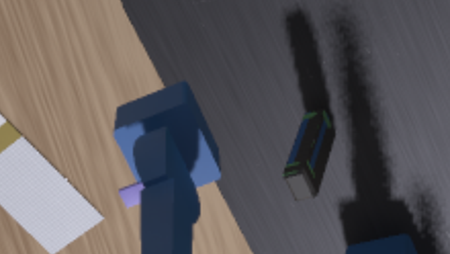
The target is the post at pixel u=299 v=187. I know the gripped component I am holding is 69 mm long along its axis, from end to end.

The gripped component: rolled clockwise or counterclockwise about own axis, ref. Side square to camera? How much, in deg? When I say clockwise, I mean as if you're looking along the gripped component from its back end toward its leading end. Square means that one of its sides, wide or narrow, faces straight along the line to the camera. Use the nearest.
counterclockwise, 24°
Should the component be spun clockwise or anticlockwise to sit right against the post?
anticlockwise
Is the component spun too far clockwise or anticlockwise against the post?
clockwise
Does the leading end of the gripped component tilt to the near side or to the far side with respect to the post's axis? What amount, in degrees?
far side, 11°
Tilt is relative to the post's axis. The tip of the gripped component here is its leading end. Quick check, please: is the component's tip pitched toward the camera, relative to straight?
No
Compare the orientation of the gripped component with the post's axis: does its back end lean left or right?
right
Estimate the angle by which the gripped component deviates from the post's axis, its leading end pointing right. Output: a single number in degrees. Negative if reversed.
-13
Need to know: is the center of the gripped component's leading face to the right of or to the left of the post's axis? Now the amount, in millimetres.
left, 30 mm
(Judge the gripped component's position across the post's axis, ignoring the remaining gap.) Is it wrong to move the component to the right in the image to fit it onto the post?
No
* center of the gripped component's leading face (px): (168, 129)
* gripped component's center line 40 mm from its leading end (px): (166, 228)
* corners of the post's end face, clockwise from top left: (282, 176), (303, 171), (315, 197), (295, 202)
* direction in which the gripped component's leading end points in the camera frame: [0.01, -0.43, 0.90]
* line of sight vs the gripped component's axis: 26°
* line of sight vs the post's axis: 36°
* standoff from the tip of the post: 3 mm
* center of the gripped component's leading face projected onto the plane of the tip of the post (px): (171, 123)
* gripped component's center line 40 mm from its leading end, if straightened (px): (104, 243)
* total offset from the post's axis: 31 mm
